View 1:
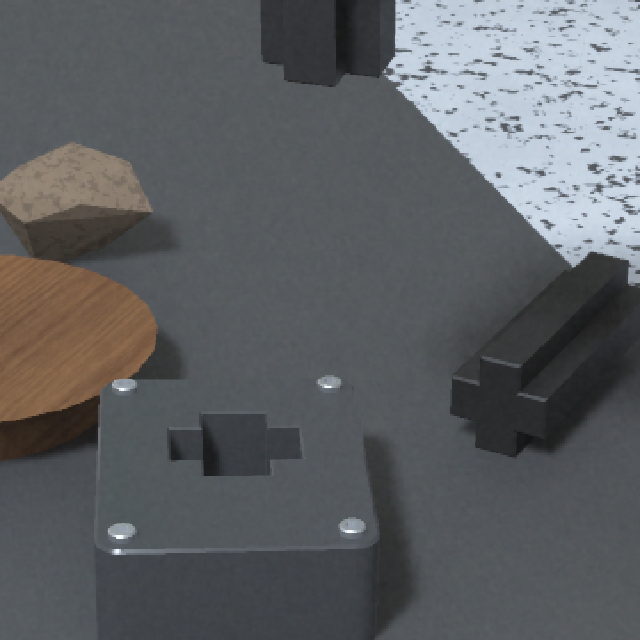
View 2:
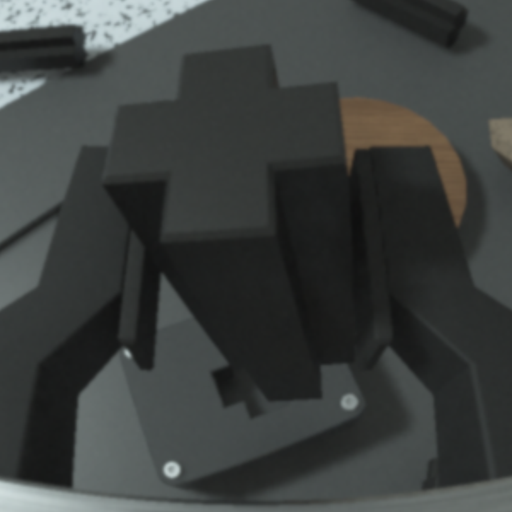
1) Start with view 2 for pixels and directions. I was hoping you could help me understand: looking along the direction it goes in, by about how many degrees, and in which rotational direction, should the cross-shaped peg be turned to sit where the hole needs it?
21° counterclockwise

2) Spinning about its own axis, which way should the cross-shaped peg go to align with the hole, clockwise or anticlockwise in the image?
It should go anticlockwise.

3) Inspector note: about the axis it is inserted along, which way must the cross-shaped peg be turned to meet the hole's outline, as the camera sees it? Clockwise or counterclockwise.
counterclockwise

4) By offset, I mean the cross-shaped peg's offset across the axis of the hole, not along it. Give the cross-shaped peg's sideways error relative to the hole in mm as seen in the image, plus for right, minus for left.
+13.6 mm

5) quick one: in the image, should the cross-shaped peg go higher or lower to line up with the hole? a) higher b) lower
a

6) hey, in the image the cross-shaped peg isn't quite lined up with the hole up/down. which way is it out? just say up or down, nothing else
down

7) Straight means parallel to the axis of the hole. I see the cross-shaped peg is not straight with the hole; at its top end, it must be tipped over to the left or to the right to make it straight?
It must be tipped to the right.

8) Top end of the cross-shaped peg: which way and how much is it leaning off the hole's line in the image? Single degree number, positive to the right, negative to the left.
-5°
